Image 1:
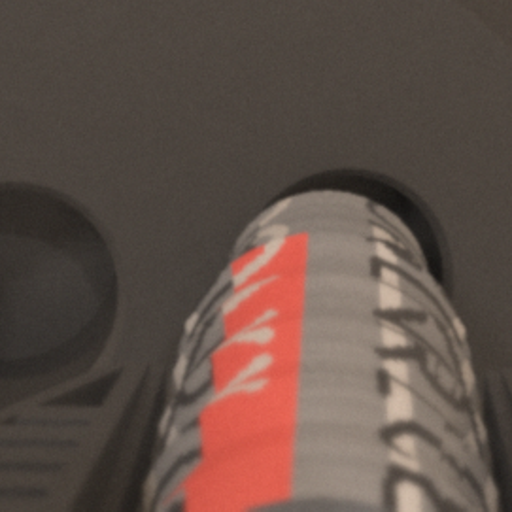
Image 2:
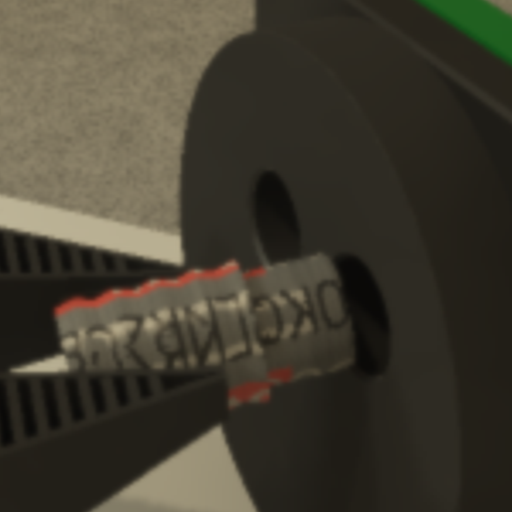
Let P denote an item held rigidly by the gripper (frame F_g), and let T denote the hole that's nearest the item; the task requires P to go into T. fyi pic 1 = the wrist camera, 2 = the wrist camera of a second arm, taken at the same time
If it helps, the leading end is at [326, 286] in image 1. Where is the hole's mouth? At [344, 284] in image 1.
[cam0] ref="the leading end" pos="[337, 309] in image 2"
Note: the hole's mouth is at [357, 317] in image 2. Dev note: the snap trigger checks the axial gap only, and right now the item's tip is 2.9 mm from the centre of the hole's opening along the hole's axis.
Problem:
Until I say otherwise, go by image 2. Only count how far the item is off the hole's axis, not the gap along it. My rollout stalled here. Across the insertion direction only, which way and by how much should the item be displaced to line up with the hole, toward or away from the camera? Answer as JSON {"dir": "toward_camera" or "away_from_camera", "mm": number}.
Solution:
{"dir": "toward_camera", "mm": 1.5}
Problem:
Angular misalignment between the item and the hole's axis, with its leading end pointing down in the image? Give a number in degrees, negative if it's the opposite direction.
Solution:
0
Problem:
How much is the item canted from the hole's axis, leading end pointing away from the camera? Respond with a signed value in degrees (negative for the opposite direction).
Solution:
-15
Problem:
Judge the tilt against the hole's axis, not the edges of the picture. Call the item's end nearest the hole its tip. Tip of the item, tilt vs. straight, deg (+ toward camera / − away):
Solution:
15°
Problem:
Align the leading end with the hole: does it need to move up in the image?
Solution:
no
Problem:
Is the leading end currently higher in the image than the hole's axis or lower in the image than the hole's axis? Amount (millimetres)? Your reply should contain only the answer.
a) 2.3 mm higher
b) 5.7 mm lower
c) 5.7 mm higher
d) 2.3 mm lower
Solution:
a
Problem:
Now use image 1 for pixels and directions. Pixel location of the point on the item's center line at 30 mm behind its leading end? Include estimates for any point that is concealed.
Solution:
[322, 456]
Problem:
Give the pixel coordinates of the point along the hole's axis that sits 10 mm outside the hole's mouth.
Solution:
[363, 315]
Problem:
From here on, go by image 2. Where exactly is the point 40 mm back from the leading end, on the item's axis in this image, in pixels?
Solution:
[138, 357]
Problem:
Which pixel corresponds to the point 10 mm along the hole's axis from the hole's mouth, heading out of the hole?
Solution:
[310, 328]
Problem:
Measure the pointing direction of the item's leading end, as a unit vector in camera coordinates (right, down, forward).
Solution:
[0.97, -0.23, -0.04]
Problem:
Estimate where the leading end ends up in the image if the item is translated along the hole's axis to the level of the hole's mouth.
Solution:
[351, 306]
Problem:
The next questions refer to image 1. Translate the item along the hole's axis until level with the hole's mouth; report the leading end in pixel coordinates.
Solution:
[322, 278]
